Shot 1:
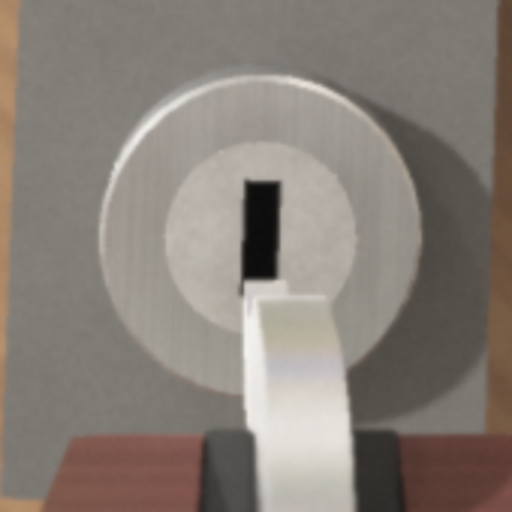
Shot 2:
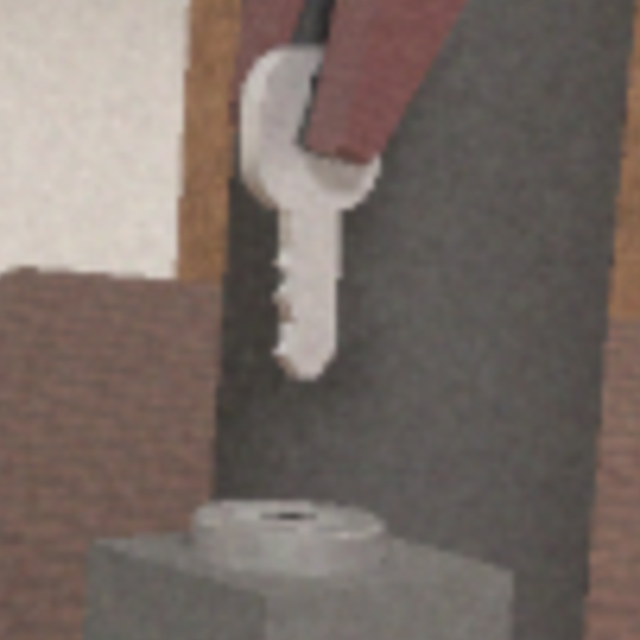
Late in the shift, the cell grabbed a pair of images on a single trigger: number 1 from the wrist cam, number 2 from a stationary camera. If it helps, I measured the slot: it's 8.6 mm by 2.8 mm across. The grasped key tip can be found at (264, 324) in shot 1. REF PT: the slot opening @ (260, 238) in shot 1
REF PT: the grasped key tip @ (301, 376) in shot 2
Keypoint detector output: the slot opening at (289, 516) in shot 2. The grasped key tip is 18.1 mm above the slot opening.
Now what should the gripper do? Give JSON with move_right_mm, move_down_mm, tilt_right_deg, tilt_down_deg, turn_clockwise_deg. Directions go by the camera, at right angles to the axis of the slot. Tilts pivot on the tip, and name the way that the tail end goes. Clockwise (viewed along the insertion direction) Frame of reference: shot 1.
{"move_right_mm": 0.0, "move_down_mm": -0.8, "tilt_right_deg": -2, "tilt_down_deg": -1, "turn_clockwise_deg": 2}
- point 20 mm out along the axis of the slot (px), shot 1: (264, 321)
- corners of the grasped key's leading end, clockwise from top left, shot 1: (244, 305), (283, 304), (283, 343), (244, 344)
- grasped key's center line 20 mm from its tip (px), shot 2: (308, 218)
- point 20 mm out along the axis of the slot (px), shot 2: (297, 361)
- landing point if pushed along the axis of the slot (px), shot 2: (294, 516)
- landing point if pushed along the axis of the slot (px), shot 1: (260, 248)
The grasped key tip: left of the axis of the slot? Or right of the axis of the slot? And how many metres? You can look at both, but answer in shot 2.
right, 0.0006 m
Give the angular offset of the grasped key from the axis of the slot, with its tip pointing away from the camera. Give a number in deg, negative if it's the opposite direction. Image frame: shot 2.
-2
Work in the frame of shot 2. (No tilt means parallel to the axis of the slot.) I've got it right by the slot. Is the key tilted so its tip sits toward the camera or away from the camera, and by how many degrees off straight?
Tip toward the camera, 2°
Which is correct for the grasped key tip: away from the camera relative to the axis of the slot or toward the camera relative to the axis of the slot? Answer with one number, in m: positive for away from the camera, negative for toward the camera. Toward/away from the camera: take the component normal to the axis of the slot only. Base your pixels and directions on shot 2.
0.0005
